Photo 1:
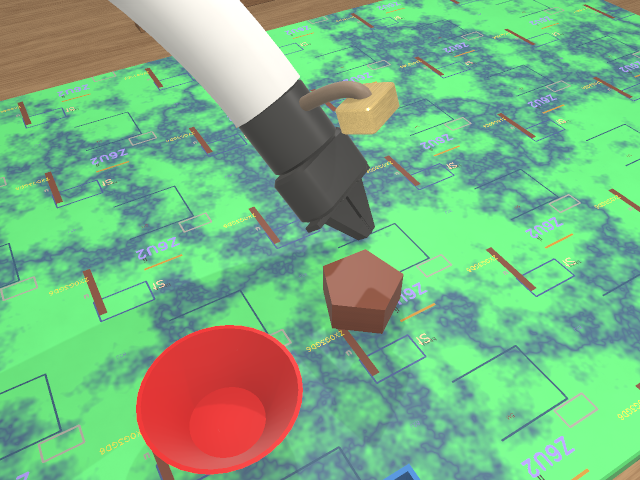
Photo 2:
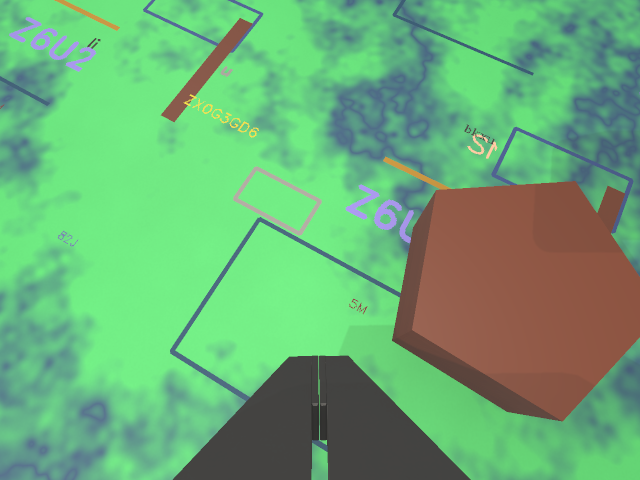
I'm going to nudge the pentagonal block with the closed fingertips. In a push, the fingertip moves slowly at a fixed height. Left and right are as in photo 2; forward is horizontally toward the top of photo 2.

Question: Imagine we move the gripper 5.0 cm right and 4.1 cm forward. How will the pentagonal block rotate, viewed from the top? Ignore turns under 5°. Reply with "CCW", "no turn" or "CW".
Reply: CW

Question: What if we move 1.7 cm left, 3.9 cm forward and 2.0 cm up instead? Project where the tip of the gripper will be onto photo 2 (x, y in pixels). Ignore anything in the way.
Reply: (260, 229)

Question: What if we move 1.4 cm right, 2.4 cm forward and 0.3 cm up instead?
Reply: (364, 293)
